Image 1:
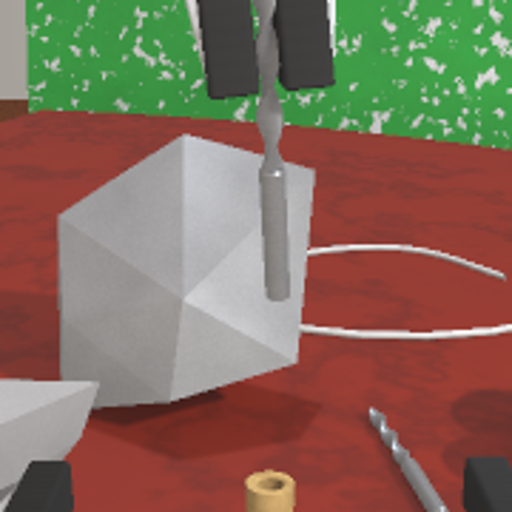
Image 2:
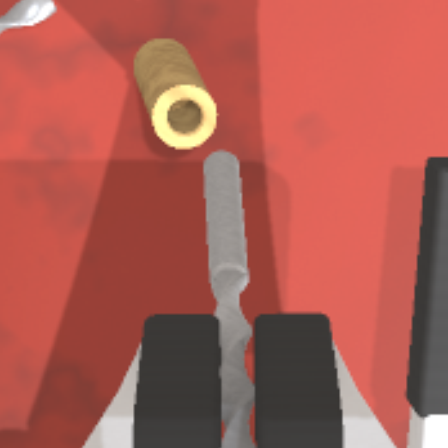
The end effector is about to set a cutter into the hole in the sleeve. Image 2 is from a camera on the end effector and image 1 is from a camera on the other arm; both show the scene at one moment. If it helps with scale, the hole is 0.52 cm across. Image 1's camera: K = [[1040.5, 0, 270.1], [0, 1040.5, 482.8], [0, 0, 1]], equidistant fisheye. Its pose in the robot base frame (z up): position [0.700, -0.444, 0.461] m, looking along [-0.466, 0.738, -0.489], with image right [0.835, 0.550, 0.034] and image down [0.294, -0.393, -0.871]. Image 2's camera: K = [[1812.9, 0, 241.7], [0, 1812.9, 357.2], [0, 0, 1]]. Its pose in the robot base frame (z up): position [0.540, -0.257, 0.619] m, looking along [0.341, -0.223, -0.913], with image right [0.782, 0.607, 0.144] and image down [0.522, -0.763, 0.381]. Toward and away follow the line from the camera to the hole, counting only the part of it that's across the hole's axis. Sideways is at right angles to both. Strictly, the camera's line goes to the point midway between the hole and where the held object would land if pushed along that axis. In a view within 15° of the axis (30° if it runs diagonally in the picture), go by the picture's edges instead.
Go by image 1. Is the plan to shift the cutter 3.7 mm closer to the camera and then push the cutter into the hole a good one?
Not yet. Tilt the cutter's tail end 4° right and 15° farther from the camera, pivoting on its leading end. Then make that move, and guide it straight in.
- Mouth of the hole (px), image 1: (270, 482)
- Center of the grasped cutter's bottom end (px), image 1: (278, 296)
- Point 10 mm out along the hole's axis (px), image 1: (272, 437)
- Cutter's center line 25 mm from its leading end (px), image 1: (272, 175)
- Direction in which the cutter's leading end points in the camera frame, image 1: [0.04, 0.72, 0.69]
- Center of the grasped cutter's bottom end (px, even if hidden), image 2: (221, 164)
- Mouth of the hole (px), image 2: (184, 117)
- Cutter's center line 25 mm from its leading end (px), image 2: (228, 274)
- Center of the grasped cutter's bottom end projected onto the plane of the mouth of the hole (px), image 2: (187, 92)
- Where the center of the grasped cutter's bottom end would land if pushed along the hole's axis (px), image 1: (271, 473)
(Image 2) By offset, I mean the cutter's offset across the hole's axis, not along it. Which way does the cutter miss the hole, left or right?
right
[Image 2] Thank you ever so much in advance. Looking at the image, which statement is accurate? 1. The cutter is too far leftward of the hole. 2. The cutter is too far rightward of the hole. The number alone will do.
2
